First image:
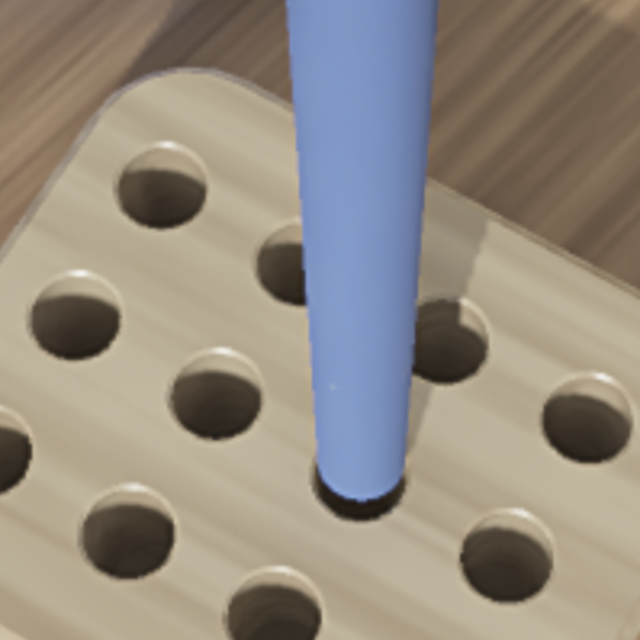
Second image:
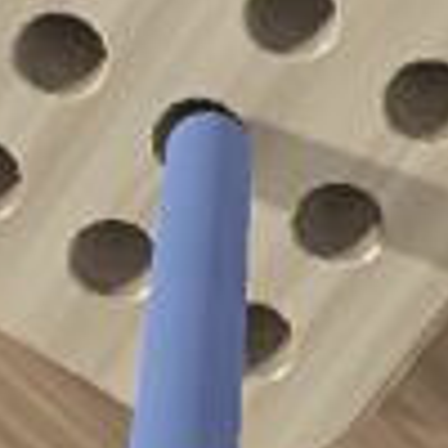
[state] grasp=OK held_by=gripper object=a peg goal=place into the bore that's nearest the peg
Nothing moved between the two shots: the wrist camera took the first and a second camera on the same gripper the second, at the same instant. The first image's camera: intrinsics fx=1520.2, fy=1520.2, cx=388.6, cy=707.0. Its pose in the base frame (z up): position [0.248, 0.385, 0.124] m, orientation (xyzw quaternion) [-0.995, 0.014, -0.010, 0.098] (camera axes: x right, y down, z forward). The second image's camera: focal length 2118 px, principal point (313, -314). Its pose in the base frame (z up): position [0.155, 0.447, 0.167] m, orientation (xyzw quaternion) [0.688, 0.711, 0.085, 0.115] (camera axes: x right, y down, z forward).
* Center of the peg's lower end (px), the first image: (361, 460)
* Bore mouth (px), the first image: (360, 475)
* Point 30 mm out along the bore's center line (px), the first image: (360, 326)
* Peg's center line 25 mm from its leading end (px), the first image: (361, 320)
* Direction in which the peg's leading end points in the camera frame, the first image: [-0.02, 0.25, 0.97]
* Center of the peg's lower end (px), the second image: (209, 149)
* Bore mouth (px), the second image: (200, 141)
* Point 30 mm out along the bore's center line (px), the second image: (162, 331)
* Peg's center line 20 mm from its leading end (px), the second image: (199, 271)
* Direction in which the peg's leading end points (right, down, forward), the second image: [-0.01, -0.28, 0.96]
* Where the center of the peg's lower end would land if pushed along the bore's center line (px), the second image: (211, 143)
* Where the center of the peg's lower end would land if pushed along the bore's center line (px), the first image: (361, 464)

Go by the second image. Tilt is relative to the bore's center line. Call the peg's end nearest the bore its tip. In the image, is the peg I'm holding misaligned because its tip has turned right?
No

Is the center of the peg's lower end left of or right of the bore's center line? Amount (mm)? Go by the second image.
1.0 mm right

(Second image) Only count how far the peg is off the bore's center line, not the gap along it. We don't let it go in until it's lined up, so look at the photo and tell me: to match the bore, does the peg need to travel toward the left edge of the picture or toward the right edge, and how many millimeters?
Toward the left edge, 1.0 mm

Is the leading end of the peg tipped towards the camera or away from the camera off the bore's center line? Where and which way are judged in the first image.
Towards

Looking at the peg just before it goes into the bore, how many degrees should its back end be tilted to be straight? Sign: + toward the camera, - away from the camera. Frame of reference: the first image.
+3°
